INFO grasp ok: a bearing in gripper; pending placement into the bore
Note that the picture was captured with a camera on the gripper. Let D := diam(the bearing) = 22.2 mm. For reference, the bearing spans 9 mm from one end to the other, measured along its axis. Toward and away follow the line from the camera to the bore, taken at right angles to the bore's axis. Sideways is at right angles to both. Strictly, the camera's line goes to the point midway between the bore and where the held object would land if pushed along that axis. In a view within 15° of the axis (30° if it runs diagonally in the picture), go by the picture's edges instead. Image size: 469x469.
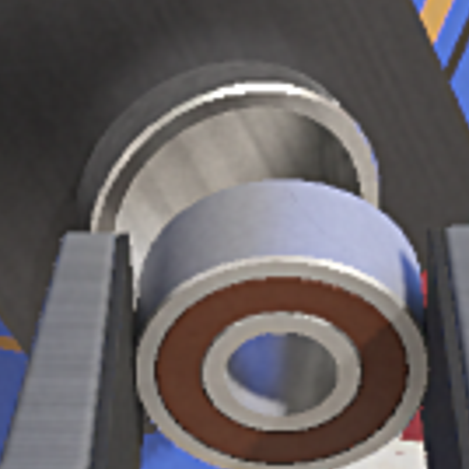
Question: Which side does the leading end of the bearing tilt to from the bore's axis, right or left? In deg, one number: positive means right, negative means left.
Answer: +21.0

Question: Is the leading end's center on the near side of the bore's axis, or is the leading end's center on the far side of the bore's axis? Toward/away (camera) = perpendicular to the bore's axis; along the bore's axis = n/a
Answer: Near side

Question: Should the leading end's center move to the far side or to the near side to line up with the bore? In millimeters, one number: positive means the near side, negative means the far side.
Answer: -3
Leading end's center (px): (280, 293)
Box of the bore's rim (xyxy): [113, 107, 361, 338]
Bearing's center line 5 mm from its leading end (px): (280, 336)
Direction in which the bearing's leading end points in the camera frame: [0.01, -0.56, 0.83]
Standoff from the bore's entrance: 14 mm
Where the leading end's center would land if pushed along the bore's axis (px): (222, 209)
